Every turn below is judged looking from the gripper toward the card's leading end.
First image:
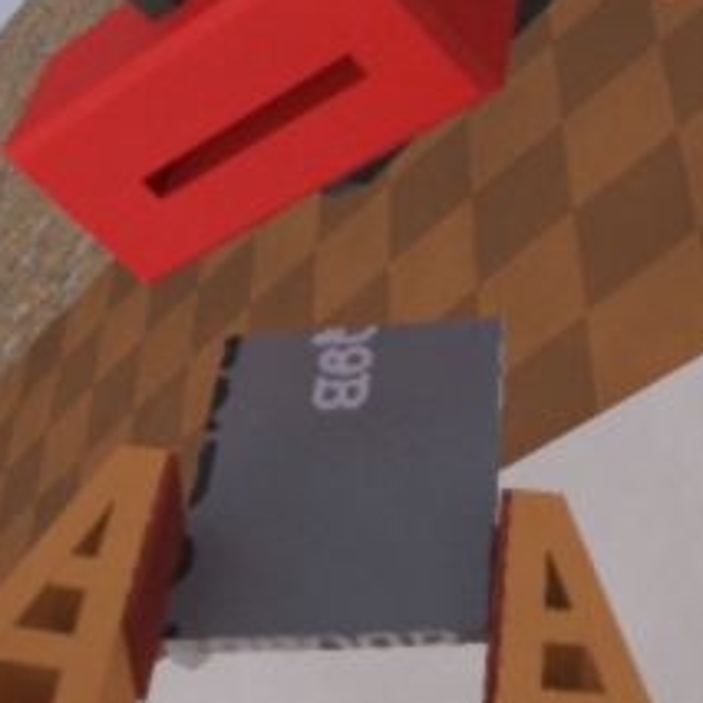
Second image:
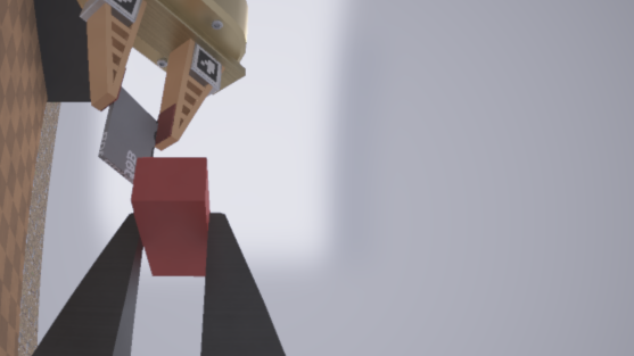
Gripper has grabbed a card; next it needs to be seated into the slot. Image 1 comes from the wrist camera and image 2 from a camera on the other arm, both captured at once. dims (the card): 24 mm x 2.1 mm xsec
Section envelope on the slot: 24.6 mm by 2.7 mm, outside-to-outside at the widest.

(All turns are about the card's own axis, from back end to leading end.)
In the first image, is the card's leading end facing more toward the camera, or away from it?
away
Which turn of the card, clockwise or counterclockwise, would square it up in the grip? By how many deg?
12° clockwise
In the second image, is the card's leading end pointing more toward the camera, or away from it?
toward
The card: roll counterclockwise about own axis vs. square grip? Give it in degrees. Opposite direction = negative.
12
